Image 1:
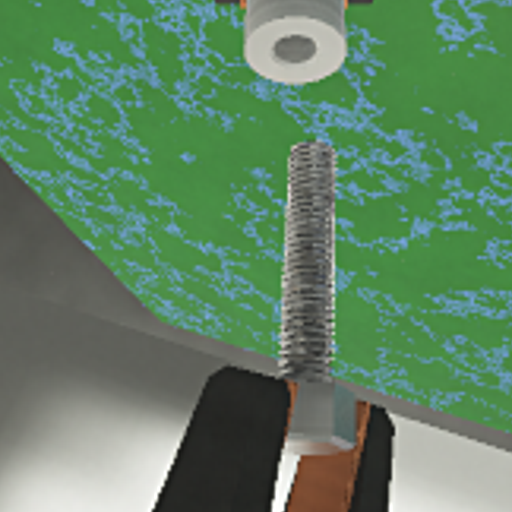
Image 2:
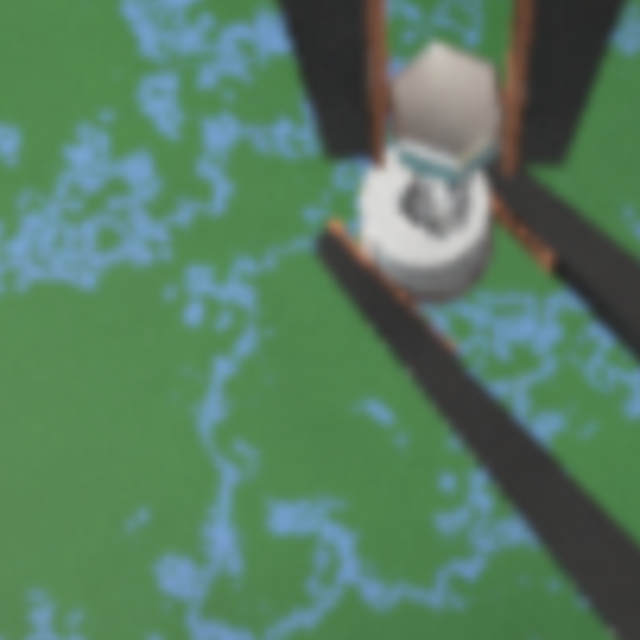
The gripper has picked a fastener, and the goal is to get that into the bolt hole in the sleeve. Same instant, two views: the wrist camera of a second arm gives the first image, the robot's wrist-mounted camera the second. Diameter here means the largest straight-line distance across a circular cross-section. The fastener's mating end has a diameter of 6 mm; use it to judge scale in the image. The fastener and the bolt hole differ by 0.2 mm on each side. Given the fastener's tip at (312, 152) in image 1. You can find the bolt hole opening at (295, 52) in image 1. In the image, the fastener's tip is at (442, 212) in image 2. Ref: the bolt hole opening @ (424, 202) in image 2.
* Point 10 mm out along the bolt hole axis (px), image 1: (296, 108)
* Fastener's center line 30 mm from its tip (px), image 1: (304, 393)
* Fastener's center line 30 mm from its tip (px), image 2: (446, 124)
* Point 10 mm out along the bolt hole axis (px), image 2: (422, 183)
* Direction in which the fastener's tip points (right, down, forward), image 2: [0.00, 0.06, 1.00]
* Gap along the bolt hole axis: 20.7 mm
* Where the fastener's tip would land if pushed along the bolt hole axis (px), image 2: (443, 247)
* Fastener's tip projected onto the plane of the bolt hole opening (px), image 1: (309, 26)

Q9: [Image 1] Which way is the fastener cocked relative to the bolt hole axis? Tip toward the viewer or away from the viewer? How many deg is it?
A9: Toward, 1°

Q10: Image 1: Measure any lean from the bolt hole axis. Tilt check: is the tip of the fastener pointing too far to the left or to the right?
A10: right

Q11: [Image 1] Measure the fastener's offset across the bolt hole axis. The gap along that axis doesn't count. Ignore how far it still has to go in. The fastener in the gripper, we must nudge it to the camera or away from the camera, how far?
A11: Away from the camera, 5.5 mm.

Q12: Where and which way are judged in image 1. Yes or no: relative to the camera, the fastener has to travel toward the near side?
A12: No

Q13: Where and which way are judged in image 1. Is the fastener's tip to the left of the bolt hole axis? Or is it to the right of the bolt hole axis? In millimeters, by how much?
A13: Right, 2.1 mm

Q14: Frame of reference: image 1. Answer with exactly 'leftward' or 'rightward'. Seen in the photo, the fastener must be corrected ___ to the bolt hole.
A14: leftward
